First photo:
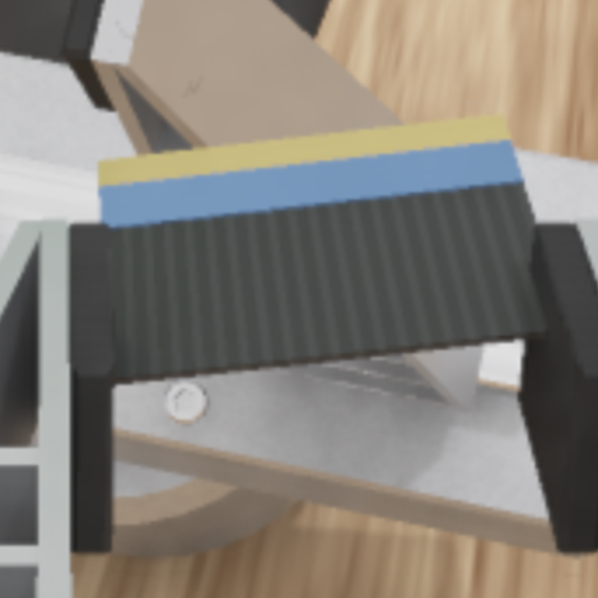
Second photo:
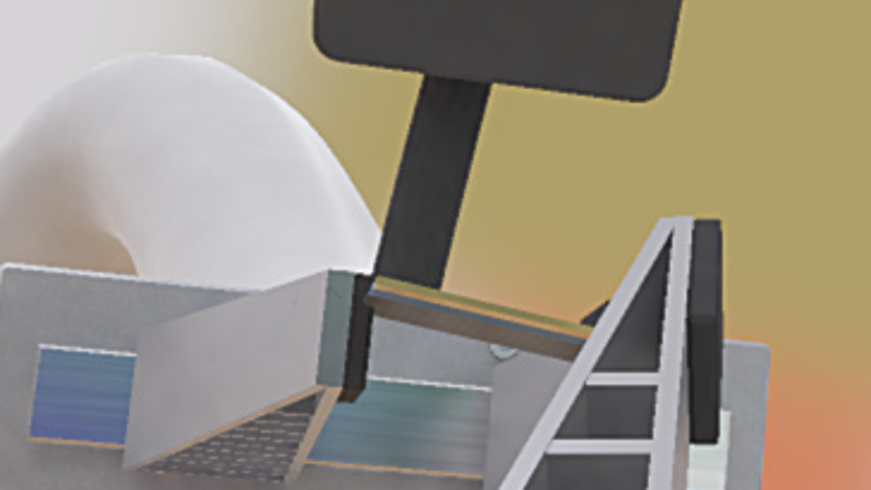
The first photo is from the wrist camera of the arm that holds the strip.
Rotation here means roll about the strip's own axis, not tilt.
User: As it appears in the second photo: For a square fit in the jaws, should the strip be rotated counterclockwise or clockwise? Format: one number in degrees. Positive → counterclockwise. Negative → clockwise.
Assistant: +7.4
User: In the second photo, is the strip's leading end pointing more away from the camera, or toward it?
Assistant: Toward
